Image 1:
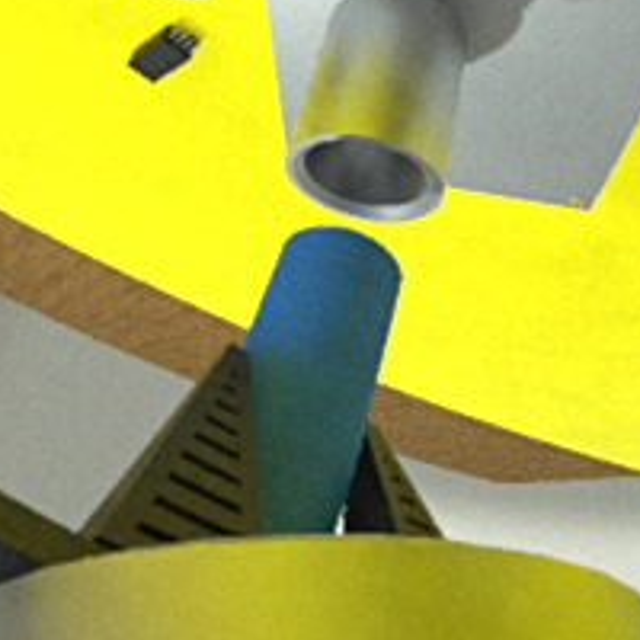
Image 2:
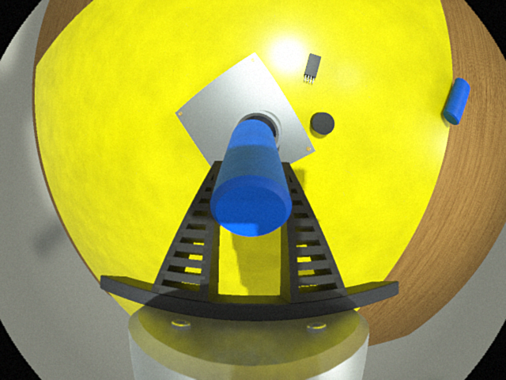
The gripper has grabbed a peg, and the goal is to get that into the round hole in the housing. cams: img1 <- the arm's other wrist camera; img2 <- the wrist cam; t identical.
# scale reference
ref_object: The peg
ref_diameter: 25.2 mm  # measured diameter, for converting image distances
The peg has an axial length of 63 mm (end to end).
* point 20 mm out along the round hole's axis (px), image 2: (251,139)
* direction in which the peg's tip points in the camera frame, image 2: [0.01, -0.60, 0.80]
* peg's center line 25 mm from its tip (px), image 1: (309,364)
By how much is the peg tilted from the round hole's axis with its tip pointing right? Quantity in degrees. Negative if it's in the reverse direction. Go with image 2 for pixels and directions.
-8.5
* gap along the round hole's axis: 19 mm
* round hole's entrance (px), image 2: (256,134)
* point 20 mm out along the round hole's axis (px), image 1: (342,265)
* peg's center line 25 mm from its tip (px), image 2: (252,157)
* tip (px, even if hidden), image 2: (252,138)
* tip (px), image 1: (343,260)
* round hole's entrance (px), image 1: (363,182)
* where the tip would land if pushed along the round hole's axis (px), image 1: (362,182)
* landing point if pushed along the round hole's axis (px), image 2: (256,134)
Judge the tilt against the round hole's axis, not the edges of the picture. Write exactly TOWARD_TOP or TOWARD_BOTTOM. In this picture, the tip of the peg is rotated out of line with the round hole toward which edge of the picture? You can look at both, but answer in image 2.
TOWARD_TOP
